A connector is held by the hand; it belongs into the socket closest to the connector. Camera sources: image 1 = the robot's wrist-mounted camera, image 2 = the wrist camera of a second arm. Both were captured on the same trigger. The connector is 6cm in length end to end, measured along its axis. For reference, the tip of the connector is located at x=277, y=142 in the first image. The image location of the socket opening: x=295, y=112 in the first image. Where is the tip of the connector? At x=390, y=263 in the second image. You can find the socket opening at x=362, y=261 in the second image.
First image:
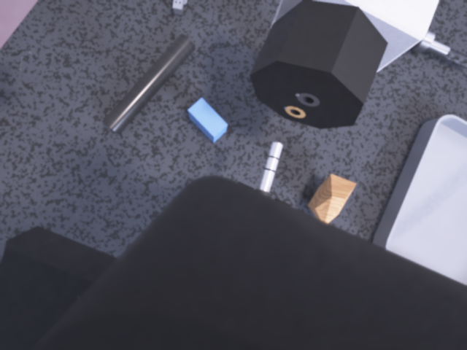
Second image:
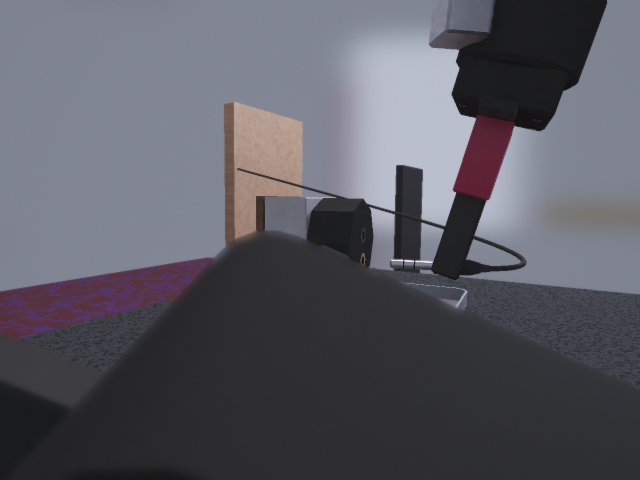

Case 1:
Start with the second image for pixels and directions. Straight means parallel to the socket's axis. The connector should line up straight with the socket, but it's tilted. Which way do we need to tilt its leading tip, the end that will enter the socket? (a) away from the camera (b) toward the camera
a

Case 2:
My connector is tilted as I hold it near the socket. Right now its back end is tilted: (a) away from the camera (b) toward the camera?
a

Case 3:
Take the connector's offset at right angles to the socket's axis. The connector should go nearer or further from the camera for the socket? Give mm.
Further, 2 mm.

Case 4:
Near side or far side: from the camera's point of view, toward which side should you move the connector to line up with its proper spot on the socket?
Far side
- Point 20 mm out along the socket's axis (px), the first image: x=282, y=142
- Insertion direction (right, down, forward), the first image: [0.40, -0.91, 0.10]
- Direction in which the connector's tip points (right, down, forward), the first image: [0.29, -0.95, 0.09]
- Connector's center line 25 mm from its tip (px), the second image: x=426, y=265
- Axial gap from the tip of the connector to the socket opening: 21 mm
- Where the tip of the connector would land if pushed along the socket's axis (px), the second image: x=361, y=261
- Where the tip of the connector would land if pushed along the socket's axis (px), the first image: x=291, y=110
